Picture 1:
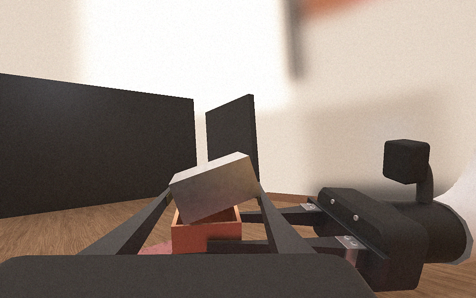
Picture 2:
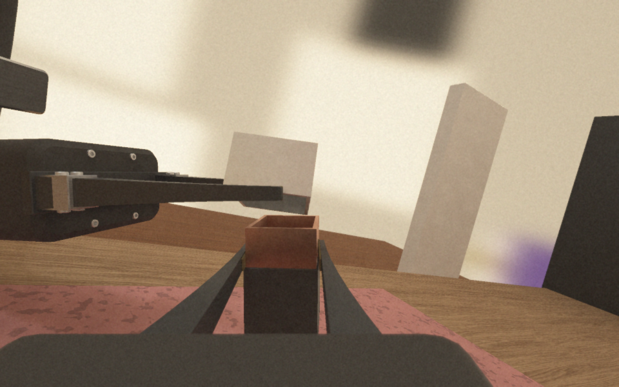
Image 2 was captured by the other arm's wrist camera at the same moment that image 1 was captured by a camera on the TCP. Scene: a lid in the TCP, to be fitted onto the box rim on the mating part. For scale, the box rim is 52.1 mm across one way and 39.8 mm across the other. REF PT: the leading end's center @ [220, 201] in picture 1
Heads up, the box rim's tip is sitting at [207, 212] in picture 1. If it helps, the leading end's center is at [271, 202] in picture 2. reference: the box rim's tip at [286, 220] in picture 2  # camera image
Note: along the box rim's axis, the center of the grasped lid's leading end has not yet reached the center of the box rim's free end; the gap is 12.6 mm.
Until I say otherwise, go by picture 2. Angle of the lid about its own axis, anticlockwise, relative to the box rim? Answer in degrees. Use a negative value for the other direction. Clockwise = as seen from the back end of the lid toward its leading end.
4.2
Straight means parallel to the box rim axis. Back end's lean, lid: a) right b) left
a
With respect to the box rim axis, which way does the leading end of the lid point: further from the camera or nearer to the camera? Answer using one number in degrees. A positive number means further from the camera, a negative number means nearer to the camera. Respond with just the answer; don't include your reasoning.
-16.8
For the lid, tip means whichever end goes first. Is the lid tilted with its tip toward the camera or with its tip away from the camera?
It's tilted 16.8° with its tip toward the camera.
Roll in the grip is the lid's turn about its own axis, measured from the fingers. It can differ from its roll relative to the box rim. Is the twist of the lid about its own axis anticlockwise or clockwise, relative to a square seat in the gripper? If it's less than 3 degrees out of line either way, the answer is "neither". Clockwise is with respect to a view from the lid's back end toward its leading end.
anticlockwise
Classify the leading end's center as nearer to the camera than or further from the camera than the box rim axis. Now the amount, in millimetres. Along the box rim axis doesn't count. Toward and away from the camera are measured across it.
nearer, 9.5 mm
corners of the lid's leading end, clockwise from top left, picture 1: [186, 205], [248, 182], [262, 195], [183, 225]
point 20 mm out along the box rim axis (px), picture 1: [206, 189]
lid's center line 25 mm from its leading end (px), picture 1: [210, 171]
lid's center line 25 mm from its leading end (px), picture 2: [278, 163]
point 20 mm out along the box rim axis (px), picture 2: [286, 189]
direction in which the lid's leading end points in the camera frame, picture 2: [-0.13, 0.96, -0.23]
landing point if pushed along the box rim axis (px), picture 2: [271, 223]
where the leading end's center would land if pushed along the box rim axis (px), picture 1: [220, 215]
